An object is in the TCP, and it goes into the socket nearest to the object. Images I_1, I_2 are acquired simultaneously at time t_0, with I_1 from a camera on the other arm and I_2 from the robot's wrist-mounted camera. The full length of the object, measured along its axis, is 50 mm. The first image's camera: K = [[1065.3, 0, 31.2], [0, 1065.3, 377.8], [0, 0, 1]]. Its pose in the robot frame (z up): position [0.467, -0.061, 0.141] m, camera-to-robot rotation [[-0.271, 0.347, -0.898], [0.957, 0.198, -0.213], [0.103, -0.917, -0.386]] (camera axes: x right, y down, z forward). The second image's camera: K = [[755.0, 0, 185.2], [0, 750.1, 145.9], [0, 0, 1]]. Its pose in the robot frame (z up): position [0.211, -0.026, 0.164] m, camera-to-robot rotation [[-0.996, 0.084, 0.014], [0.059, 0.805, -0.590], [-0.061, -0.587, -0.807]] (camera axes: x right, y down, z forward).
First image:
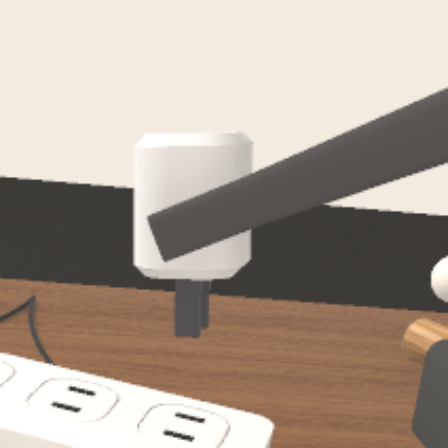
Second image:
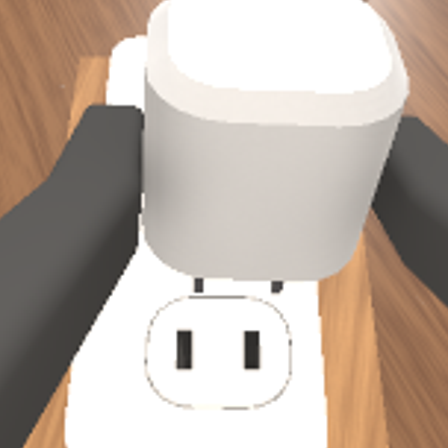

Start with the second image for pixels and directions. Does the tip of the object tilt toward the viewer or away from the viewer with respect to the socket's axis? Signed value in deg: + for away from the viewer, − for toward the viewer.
-10
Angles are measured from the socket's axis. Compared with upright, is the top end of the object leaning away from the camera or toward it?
away
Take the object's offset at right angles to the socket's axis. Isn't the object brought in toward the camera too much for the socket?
No
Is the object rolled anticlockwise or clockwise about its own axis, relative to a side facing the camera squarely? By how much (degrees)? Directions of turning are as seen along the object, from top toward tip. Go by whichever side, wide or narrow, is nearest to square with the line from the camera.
Anticlockwise, 11°
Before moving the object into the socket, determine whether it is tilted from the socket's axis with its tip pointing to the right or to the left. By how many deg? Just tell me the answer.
Left, 7°
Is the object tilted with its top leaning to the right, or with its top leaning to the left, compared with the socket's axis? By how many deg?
Right, 7°
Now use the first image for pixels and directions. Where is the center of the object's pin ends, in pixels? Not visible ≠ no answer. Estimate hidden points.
(192, 332)
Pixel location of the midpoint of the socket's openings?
(184, 426)
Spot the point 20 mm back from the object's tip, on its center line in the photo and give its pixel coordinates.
(193, 254)
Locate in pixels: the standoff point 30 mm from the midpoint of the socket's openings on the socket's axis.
(203, 318)
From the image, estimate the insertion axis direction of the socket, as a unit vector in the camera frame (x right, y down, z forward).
[-0.10, 0.92, 0.39]
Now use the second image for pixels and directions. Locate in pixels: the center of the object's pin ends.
(236, 279)
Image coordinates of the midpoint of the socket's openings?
(218, 350)
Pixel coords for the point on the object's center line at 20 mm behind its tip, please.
(249, 198)
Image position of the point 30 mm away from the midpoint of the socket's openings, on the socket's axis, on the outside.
(213, 280)
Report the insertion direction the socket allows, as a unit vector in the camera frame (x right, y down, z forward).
[0.06, 0.59, 0.81]
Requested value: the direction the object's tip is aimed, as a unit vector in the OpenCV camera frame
[-0.05, 0.72, 0.69]
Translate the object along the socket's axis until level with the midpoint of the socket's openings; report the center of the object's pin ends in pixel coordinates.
(236, 336)
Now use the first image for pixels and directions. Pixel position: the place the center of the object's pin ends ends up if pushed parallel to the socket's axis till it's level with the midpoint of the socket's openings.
(177, 419)
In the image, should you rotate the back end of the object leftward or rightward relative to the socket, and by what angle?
Rightward, 9°
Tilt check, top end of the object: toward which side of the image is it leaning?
Left
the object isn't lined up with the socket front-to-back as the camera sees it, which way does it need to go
forward, toward the camera
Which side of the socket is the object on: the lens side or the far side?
the far side
